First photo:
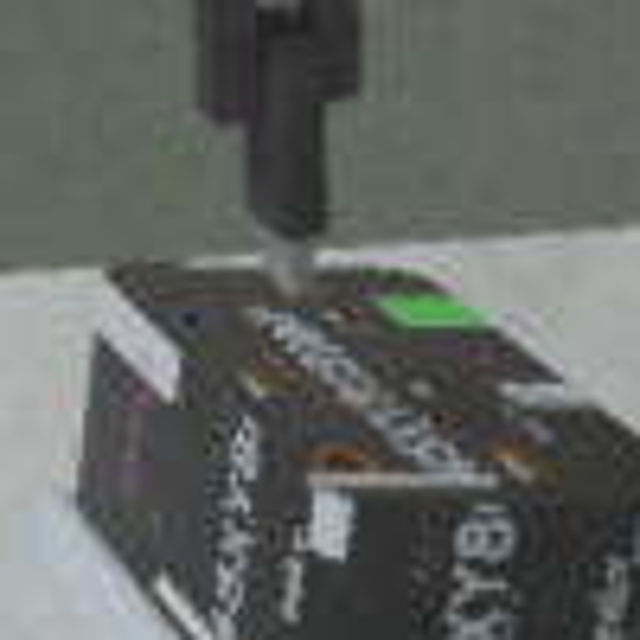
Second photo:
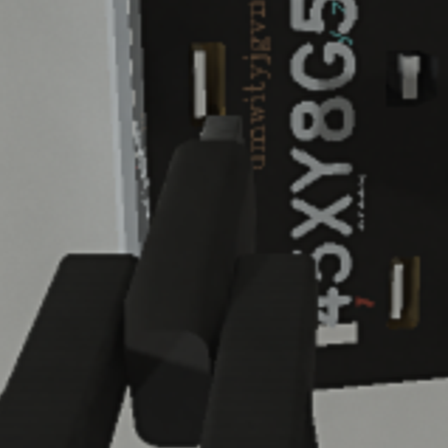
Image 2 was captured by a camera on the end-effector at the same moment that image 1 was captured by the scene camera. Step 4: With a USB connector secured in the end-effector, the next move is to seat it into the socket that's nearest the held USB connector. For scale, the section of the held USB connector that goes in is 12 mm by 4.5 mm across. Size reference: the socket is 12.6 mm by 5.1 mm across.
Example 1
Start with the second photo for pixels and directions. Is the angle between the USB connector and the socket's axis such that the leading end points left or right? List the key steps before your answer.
Leading end at [227, 155]
30 mm back along its center line: [197, 281]
If it were straight, that would be at [261, 236]
The difference has a component of 77.2 px left
At about 9.32 px/mm, that's 77.2 / 9.32 = 8.3 mm
Its rear end leans asin(8.3 / 30) = 16° that way, so its leading end points right
Answer: Right

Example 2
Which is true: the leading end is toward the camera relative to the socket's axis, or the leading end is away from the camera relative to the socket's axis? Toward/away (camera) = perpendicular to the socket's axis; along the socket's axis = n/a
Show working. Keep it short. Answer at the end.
The second photo: leading end at [227, 155], socket at [206, 85]
The first photo: leading end at [288, 280], socket at [261, 384]
Let g be the gap along the axis, d the offset away from the second photo's camera, and s the offset to the right in the second photo
s ≈ -1.3 mm
In the second photo it looks 9.4 mm out along the axis: 0.26 g + 0.97 d + 0.01 s = 9.4
In the first photo it looks 18.1 mm out along the axis: 0.95 g - 0.23 d + 0.24 s = 18.1
Solving: g = 20.4 mm, d = 4.2 mm
Answer: Away

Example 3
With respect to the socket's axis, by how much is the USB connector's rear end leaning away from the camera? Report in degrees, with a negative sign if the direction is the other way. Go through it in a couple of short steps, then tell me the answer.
Leading end at [227, 155]
30 mm back along its center line: [197, 281]
If it were straight, that would be at [261, 236]
The difference has a component of 19.7 px away from the camera
At about 8.52 px/mm, that's 19.7 / 8.52 = 2.3 mm
Its rear end leans asin(2.3 / 30) = 4° that way, so its leading end points toward the camera
Answer: 4

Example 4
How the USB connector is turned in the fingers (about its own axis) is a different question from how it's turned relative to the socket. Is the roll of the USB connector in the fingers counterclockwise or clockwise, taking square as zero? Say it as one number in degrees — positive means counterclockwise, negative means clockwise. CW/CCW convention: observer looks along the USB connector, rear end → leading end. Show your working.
Across its leading end, its midline runs from [210, 155] to [244, 155]
Square in the fingers, that would run from [210, 155] to [244, 155]
So it's rolled about 0°
Answer: 0

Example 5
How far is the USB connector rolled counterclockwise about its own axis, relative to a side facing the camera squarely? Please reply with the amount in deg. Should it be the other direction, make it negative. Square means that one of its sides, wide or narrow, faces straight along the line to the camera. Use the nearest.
15

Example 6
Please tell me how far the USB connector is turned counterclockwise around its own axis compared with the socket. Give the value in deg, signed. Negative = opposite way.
3

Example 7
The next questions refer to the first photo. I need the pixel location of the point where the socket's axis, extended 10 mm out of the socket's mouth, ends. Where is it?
[268, 329]

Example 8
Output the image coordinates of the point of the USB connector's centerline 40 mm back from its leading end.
[282, 71]

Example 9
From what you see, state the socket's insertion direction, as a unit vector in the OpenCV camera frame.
[-0.09, 0.98, 0.20]

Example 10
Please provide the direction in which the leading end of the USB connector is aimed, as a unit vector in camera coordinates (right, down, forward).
[0.10, 0.91, 0.41]

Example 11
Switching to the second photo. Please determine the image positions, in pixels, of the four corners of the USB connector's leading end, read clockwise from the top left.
[206, 114], [241, 114], [246, 195], [213, 195]

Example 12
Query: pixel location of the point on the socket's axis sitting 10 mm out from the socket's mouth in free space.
[214, 102]

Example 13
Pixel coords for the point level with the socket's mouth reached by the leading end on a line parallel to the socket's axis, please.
[210, 115]

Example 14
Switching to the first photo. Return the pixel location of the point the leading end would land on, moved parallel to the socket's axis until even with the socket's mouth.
[273, 394]

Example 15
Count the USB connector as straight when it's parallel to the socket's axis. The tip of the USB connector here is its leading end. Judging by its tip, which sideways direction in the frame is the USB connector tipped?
Right

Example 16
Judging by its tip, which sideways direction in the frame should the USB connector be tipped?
Left
